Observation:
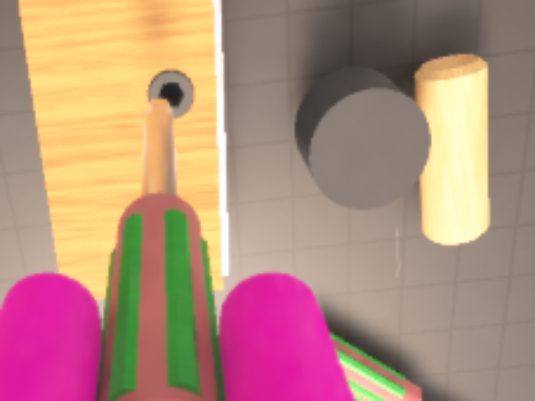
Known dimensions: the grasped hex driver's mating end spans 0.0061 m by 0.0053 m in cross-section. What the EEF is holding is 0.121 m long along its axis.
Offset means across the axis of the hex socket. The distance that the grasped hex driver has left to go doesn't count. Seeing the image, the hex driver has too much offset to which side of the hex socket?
The left
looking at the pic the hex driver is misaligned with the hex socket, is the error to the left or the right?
to the left
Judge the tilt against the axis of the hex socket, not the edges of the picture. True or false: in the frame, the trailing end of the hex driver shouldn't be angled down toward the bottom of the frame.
True
